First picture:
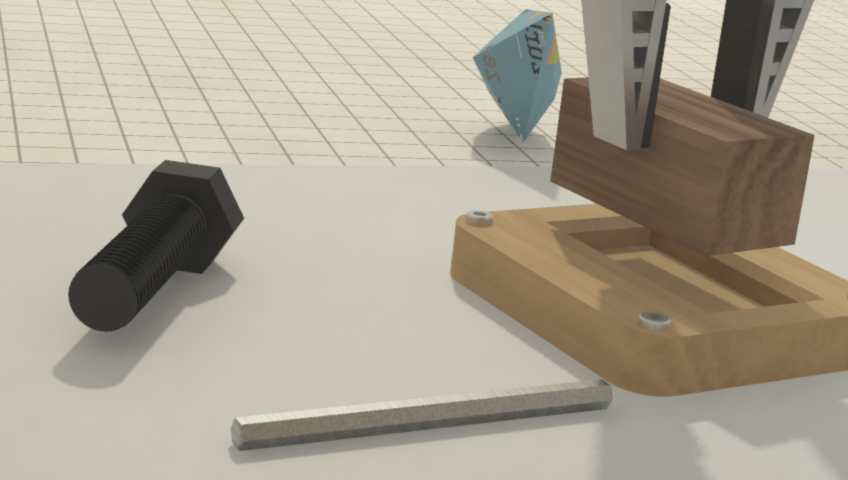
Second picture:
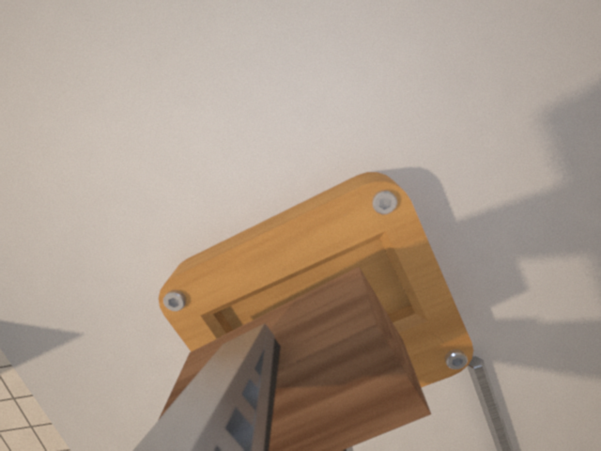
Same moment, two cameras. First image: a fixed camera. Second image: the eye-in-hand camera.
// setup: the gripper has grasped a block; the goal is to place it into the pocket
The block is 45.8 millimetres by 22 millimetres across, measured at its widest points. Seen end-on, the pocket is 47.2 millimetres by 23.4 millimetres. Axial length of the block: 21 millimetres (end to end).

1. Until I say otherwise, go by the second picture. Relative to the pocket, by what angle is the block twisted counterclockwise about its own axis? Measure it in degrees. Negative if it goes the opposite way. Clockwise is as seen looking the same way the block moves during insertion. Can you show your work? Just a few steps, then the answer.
Across its leading end, its midline runs from (215, 383) to (381, 304)
Matched to the pocket, that would run from (212, 379) to (384, 308)
So it's rolled about 3° counterclockwise
=> +3
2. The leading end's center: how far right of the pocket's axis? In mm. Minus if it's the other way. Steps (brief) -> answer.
Leading end at (294, 346), pocket at (313, 318)
Gap along the axis ≈ 7.7 mm
Pushed straight in, it lands at (295, 326)
Its miss has a component of 17.6 px left
Scale that way ≈ 3.91 px/mm
Offset = 17.6 / 3.91 = 4.5 mm
=> -4.5
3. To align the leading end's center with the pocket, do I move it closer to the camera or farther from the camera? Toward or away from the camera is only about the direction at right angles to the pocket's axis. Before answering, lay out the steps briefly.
The second picture: leading end at (294, 346), pocket at (313, 318)
The first picture: leading end at (668, 212), pocket at (679, 259)
Let g be the gap along the axis, d the offset away from the second picture's camera, and s the offset to the right in the second picture
s ≈ -4.5 mm
In the second picture it looks 6.3 mm out along the axis: 0.56 g + 0.83 d + 0.03 s = 6.3
In the first picture it looks 8.5 mm out along the axis: 0.95 g - 0.07 d - 0.29 s = 8.5
Solving: g = 7.8 mm, d = 2.5 mm
=> closer
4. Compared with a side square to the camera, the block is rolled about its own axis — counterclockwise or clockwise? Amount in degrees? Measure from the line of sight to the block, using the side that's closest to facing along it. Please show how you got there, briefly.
Across its leading end, its midline runs from (215, 383) to (381, 304)
Square to the camera, that would run from (198, 340) to (391, 351)
So it's rolled about 34° counterclockwise
=> counterclockwise, 34°
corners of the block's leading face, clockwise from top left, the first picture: (550, 181), (634, 174), (794, 245), (706, 256)
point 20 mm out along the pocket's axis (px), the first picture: (695, 158)
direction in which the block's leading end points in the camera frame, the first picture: [-0.10, 0.95, 0.31]
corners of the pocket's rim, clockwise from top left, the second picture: (210, 318), (381, 241), (417, 318), (255, 383)
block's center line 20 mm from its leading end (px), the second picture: (290, 416)
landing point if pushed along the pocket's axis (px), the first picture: (662, 250)
